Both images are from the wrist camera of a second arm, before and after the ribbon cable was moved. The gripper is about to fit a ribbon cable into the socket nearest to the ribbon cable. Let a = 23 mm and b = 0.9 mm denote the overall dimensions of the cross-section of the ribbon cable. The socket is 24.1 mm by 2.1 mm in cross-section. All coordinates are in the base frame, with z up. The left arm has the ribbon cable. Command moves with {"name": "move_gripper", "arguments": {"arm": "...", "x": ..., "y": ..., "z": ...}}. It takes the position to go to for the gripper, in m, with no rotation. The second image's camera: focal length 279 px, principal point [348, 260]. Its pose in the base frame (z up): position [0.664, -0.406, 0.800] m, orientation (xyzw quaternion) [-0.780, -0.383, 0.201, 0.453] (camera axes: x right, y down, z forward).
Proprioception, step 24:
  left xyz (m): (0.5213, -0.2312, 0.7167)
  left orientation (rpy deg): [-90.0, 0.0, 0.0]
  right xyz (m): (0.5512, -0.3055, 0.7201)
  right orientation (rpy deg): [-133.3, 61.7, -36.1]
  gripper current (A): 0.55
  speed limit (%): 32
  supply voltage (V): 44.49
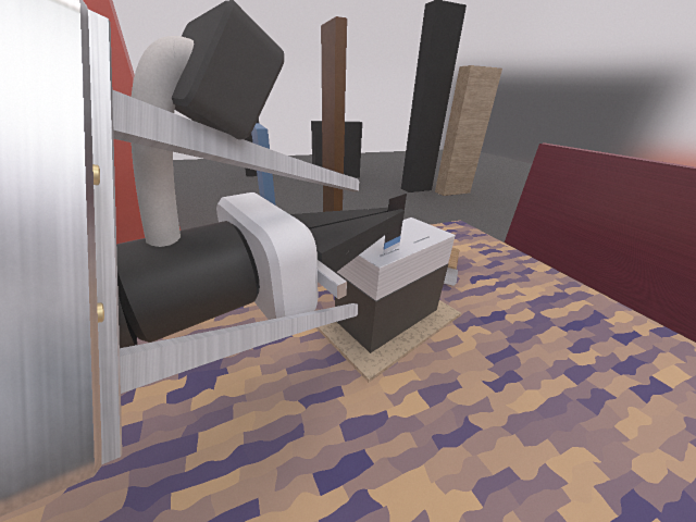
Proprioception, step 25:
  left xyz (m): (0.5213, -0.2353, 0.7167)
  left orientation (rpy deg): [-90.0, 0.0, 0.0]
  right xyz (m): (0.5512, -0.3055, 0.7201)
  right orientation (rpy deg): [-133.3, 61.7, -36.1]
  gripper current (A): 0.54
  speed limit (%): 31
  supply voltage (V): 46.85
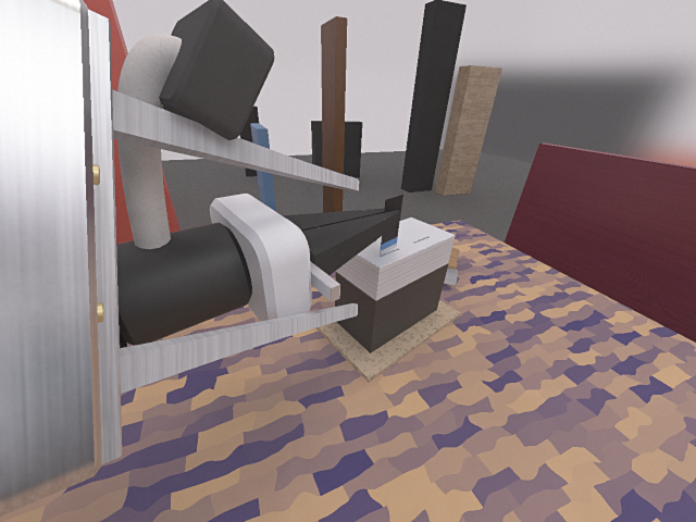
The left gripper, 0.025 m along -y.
{"name": "move_gripper", "arguments": {"arm": "left", "x": 0.5213, "y": -0.2603, "z": 0.7167}}
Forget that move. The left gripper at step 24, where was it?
(0.5213, -0.2312, 0.7167)
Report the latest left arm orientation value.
[-90.0, 0.0, 0.0]
